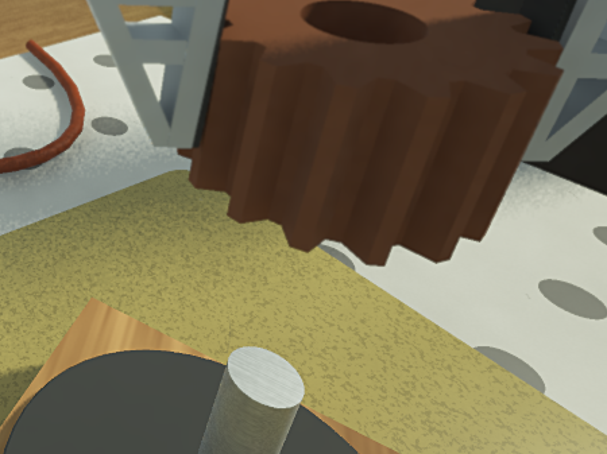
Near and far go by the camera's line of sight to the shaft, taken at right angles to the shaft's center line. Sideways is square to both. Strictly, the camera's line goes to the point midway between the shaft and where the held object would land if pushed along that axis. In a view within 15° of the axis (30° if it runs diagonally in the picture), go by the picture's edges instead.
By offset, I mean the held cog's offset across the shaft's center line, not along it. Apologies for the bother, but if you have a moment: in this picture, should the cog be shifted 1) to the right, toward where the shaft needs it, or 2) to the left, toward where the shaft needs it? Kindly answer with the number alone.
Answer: 1

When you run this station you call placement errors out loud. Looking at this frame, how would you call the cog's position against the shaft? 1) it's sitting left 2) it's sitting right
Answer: 1

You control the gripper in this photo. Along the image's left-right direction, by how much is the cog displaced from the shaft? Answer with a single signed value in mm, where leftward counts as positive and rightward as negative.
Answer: +3 mm

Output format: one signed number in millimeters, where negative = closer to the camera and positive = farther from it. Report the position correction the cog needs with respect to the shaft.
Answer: 4

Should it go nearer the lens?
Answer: No

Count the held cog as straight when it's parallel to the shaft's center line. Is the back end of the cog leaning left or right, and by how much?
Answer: Left, 2°

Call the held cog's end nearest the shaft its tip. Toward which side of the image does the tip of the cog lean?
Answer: Right

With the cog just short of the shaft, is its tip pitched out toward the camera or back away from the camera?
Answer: Back away from the camera

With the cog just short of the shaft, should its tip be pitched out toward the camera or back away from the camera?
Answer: Out toward the camera

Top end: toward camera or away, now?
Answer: toward
